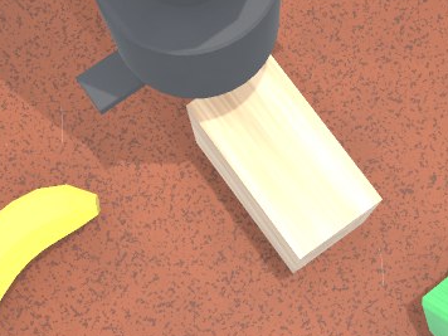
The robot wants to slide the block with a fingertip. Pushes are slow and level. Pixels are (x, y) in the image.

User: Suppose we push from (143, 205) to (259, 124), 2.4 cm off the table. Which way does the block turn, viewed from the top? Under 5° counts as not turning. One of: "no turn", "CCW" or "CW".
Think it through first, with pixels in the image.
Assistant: In the image, it goes mostly right.
The center of mass is at (280, 168).
The push's line passes above the center of mass.
Pushing right, above the center of mass, turns it clockwise.
Answer: CW
